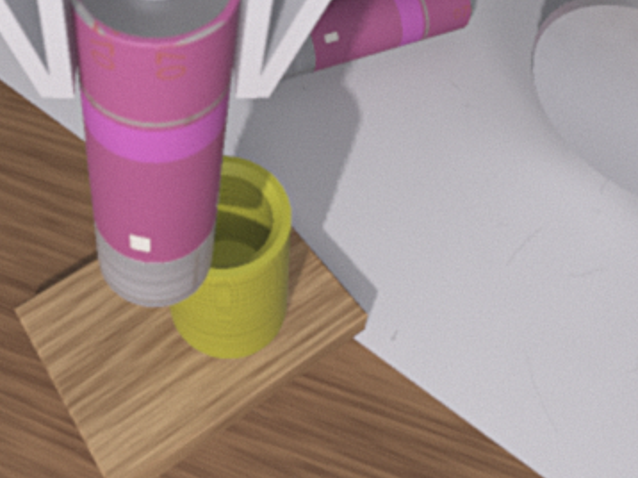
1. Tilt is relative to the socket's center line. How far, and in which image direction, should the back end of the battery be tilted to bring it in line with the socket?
6° to the left
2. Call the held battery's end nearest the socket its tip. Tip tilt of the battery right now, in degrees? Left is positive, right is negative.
+6°
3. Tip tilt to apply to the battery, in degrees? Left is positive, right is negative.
-6°
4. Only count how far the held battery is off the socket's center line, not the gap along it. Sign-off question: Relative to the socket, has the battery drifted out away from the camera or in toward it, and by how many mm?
In toward the camera, 16.0 mm
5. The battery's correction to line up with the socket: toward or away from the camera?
Away
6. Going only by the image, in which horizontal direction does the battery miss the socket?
Leftward
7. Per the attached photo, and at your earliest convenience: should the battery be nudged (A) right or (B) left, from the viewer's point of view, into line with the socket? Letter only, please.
A
